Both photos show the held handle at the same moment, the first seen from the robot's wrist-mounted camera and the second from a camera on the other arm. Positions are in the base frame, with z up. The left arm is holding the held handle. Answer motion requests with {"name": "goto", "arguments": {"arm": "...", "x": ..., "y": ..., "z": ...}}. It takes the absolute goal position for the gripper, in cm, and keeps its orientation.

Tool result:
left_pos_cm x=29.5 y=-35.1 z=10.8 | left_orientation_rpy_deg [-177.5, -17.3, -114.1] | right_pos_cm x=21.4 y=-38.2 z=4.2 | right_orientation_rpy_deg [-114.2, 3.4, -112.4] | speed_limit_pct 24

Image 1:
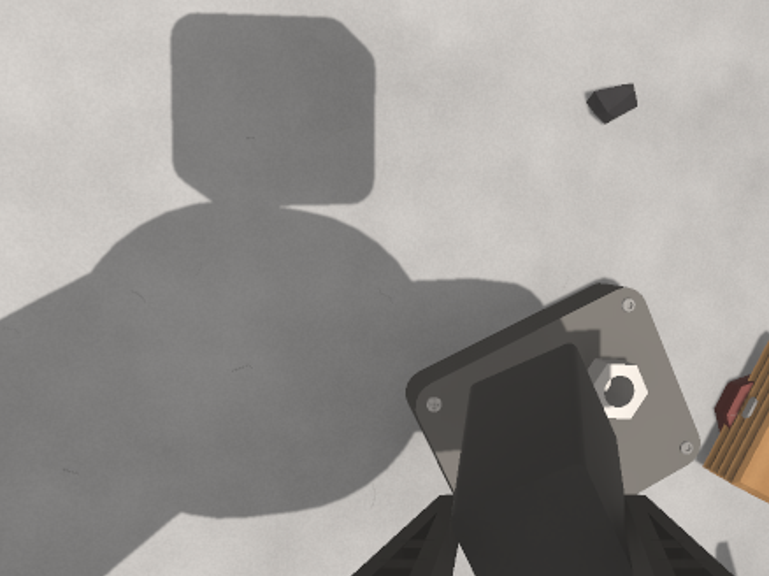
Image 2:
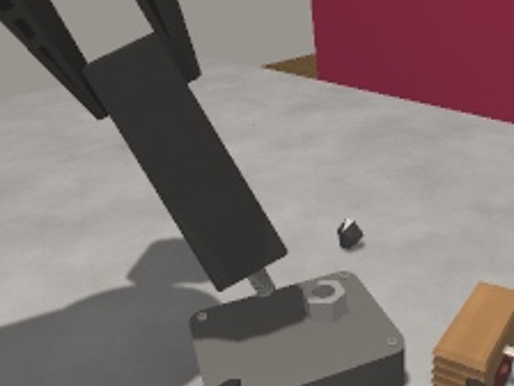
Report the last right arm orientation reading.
[-114.2, 3.4, -112.4]
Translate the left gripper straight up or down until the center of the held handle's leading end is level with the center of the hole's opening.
{"name": "goto", "arguments": {"arm": "left", "x": 29.5, "y": -35.1, "z": 10.7}}
